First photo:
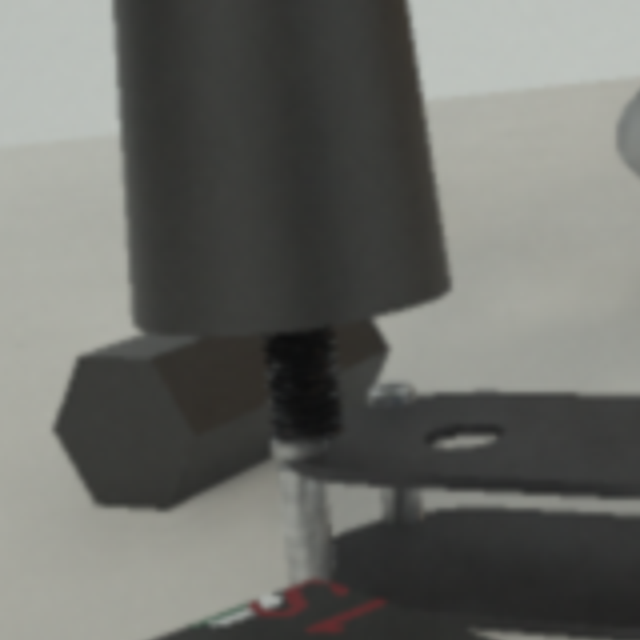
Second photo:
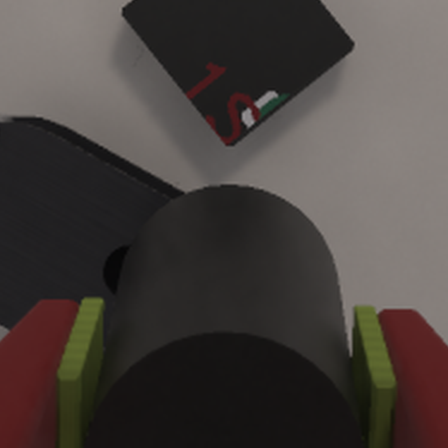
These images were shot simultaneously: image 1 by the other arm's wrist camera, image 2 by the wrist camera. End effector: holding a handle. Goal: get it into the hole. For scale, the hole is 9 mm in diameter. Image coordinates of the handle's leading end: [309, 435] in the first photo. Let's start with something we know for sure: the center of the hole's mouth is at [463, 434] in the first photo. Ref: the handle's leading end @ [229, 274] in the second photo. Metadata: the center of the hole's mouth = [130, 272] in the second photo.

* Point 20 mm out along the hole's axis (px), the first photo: [446, 250]
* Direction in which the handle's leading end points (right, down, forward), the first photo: [0.08, 0.99, 0.12]
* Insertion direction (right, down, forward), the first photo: [0.08, 0.99, 0.13]
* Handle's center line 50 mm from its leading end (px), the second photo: [226, 368]
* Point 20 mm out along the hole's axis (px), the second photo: [117, 300]
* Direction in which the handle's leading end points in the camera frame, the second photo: [-0.01, 0.01, 1.00]
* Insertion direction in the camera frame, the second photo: [0.00, 0.02, 1.00]
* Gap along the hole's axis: 1.8 mm
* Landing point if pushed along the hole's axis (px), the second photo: [229, 272]
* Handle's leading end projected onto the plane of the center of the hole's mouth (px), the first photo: [310, 451]
